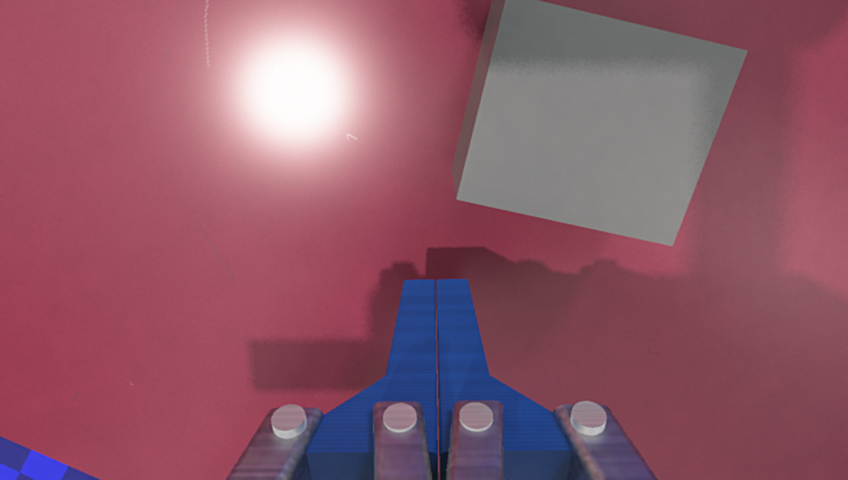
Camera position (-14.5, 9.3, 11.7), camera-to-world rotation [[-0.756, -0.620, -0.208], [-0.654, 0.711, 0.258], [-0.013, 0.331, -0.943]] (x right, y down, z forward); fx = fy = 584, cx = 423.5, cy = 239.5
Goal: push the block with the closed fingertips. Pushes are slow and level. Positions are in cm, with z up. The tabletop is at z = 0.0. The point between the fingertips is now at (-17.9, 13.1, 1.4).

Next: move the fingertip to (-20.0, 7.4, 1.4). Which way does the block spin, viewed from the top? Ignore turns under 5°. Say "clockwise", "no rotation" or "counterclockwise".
counterclockwise

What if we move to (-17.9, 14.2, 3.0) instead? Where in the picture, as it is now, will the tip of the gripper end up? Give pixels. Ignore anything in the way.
(395, 392)
